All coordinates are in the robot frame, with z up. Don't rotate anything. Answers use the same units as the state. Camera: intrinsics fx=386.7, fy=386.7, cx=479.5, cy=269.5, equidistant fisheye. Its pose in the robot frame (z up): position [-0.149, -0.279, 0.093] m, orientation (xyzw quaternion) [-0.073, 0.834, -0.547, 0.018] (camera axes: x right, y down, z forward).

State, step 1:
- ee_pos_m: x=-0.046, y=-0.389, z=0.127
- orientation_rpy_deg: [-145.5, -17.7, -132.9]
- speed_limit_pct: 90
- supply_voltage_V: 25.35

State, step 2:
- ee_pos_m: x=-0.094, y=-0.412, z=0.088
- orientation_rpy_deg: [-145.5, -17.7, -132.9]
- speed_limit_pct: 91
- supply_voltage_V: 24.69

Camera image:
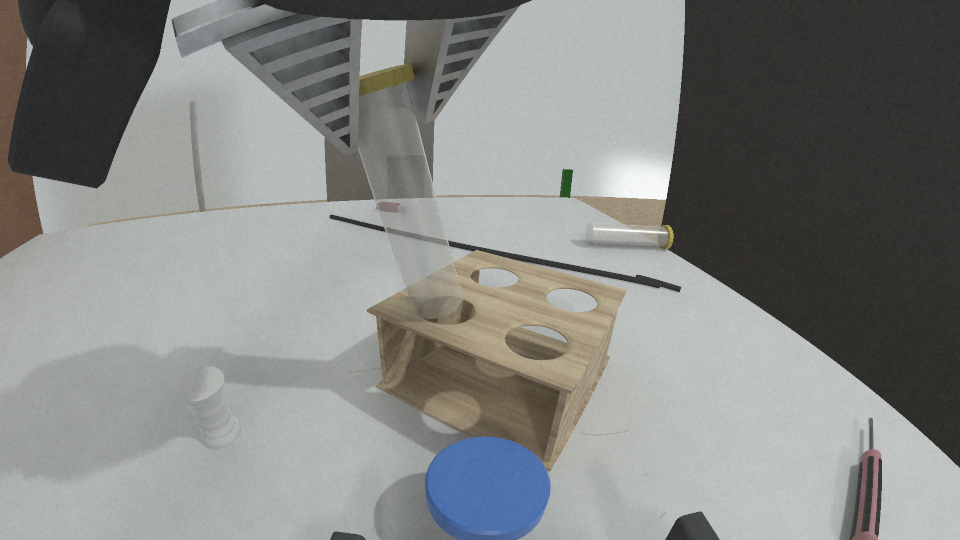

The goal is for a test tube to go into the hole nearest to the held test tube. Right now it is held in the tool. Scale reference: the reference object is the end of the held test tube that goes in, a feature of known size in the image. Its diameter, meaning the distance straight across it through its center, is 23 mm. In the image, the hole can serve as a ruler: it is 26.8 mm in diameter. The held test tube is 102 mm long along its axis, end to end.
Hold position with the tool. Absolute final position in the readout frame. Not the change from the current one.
x=-0.094, y=-0.412, z=0.088
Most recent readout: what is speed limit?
91%
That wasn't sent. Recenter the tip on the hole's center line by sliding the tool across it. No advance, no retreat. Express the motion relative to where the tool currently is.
x=-0.003, y=-0.002, z=0.000
